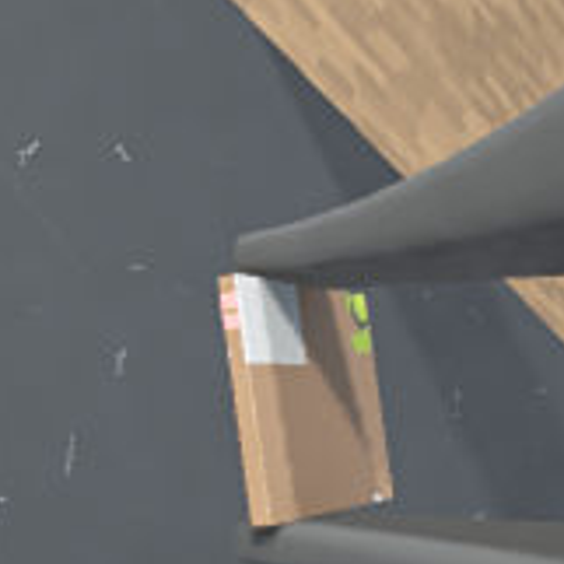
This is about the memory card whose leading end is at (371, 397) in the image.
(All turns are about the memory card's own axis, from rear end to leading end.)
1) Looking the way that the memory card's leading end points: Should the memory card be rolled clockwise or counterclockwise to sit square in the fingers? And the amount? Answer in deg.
Clockwise, 8°
